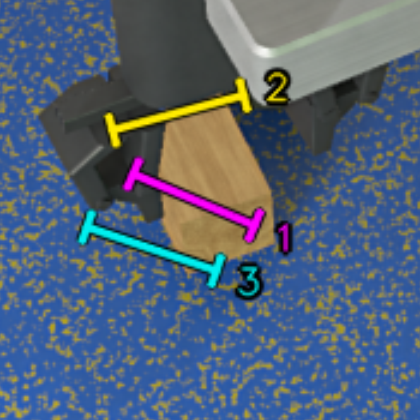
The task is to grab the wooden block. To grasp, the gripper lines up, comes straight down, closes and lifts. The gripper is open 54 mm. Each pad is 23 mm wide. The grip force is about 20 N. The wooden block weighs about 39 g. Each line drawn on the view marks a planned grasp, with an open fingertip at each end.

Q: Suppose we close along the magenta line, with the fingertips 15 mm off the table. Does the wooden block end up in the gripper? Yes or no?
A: No
